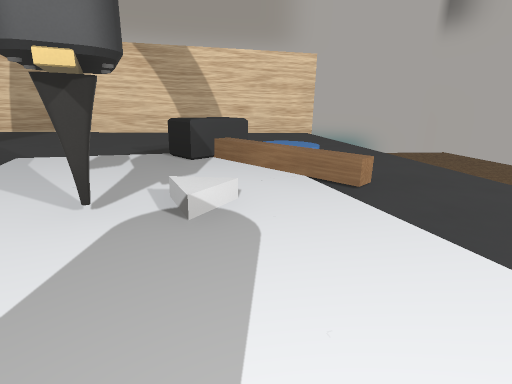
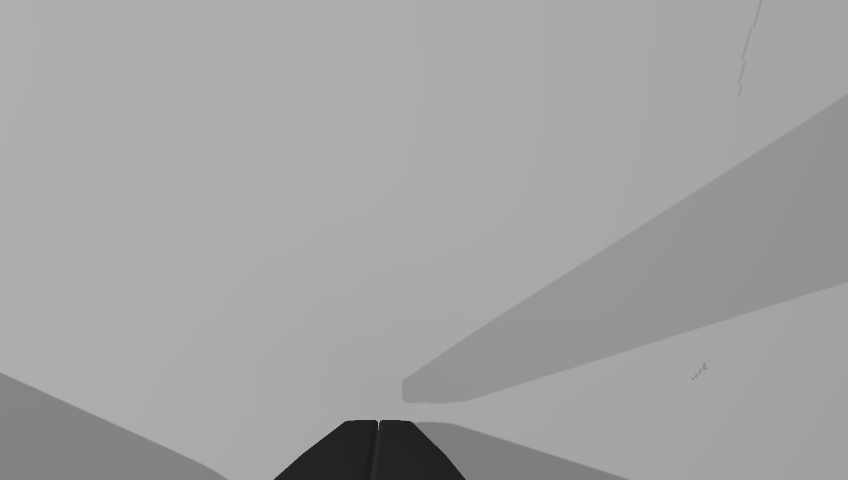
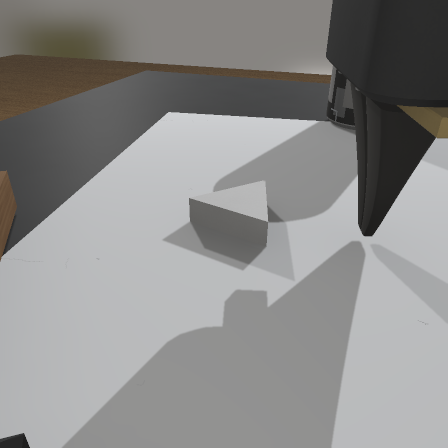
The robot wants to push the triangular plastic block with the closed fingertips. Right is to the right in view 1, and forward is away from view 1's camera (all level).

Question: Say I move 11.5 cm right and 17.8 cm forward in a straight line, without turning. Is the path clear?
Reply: No.
